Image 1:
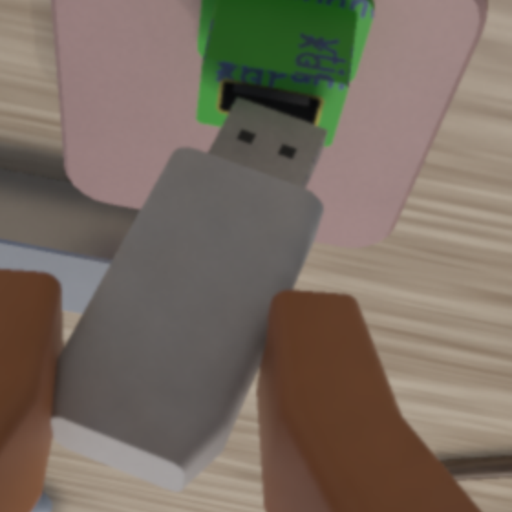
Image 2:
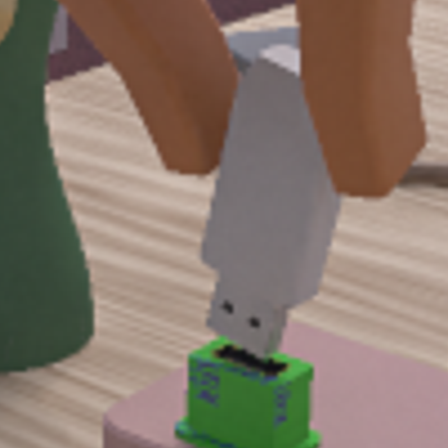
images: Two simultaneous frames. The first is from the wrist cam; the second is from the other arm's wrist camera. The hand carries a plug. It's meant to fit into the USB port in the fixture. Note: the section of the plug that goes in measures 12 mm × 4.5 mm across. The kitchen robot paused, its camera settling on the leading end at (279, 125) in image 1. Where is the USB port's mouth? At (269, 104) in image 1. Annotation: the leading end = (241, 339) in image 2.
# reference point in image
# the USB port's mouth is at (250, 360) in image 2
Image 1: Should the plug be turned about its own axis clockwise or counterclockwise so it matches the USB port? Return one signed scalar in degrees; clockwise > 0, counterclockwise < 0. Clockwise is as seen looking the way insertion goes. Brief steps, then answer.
Across its leading end, its midline runs from (235, 109) to (325, 141)
Matched to the USB port, that would run from (235, 109) to (325, 142)
So it's rolled about 1° counterclockwise
Answer: 1

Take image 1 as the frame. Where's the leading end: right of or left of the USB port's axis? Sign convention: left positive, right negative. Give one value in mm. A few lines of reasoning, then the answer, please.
Leading end at (279, 125), USB port at (269, 104)
Gap along the axis ≈ 3.2 mm
Pushed straight in, it lands at (283, 106)
Its miss has a component of 13.8 px right
Scale that way ≈ 7.94 px/mm
Offset = 13.8 / 7.94 = 1.7 mm
Answer: -1.7
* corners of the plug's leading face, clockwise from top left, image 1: (237, 95), (328, 128), (321, 154), (233, 123)
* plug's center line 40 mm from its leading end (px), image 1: (152, 383)
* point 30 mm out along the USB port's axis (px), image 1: (235, 301)
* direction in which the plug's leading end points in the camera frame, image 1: [0.37, -0.83, 0.42]
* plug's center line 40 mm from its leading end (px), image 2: (295, 120)
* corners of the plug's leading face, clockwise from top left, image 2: (204, 326), (220, 317), (279, 351), (263, 361)
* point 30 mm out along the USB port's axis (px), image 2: (256, 185)
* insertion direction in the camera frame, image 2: [0.01, 0.88, 0.47]
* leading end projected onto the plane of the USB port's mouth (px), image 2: (241, 357)

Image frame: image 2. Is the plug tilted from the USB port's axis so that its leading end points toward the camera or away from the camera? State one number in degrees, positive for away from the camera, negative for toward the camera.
8
